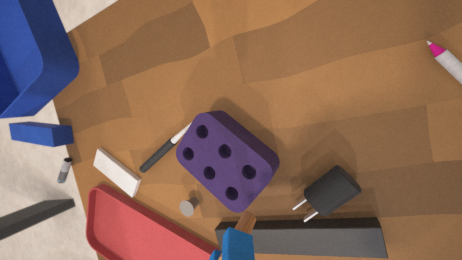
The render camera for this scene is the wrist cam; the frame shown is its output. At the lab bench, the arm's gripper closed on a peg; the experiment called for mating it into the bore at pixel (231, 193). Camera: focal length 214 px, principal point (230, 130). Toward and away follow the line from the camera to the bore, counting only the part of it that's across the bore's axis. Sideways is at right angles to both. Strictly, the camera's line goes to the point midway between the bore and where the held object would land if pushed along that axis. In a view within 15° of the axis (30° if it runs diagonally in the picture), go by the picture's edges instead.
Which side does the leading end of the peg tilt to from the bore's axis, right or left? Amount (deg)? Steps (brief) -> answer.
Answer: Leading end at (248, 218)
10 mm back along its center line: (245, 226)
If it were straight, that would be at (244, 225)
The difference has a component of 0.9 px right
At about 1.43 px/mm, that's 0.9 / 1.43 = 0.6 mm
Its tail end leans asin(0.6 / 10) = 3° that way, so its leading end points left
Answer: left, 3°

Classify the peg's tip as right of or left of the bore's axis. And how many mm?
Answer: right, 22.6 mm

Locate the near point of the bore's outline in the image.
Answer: (234, 188)

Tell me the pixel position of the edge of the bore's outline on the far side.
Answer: (228, 198)

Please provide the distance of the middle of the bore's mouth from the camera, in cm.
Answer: 18.9 cm

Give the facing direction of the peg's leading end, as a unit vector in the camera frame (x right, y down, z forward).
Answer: [0.35, -0.20, 0.92]

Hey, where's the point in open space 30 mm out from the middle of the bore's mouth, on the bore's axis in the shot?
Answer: (215, 211)

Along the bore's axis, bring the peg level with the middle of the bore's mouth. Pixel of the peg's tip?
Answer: (252, 211)
